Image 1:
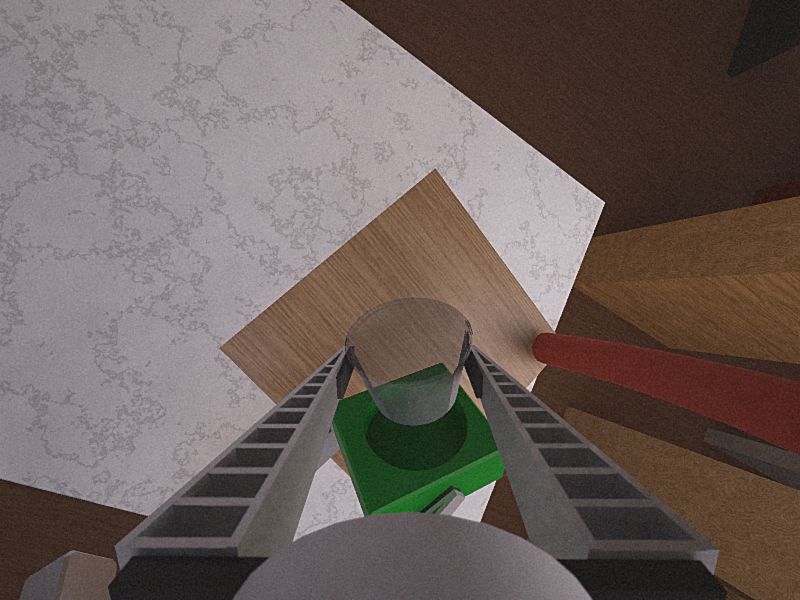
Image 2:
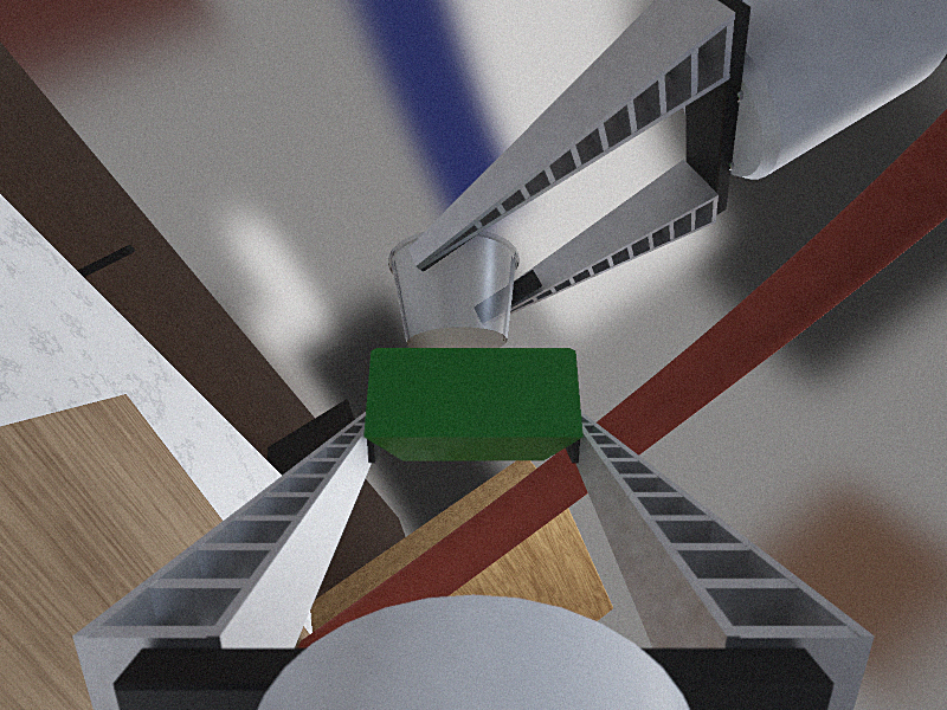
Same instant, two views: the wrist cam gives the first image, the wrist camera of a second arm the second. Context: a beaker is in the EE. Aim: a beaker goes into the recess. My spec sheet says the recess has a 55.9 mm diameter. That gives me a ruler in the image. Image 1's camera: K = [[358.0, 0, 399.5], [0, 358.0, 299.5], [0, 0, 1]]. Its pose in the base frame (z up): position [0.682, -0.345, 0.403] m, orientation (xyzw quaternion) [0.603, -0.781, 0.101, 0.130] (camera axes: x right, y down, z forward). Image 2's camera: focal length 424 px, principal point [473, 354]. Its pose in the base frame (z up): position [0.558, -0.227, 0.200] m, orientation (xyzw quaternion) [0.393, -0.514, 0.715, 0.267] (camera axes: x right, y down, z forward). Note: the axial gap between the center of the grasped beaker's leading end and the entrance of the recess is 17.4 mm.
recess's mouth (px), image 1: [415, 420]
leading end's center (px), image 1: [415, 389]
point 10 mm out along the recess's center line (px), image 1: [415, 408]
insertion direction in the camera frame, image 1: [0.02, 0.81, 0.59]
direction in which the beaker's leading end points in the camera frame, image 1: [0.11, 0.81, 0.58]
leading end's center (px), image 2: [457, 343]
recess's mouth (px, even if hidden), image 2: [470, 379]
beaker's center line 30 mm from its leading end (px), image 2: [454, 279]
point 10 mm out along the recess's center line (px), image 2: [470, 356]
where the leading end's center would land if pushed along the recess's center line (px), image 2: [456, 381]
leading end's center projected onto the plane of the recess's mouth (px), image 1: [415, 410]
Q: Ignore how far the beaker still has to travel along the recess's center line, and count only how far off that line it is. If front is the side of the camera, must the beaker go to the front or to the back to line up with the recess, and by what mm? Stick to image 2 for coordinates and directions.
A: To the front, 3 mm.
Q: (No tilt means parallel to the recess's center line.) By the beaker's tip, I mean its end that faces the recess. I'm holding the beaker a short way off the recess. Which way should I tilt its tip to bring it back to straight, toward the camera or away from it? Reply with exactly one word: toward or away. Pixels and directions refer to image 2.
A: toward
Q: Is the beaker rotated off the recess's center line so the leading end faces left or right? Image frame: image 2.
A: right
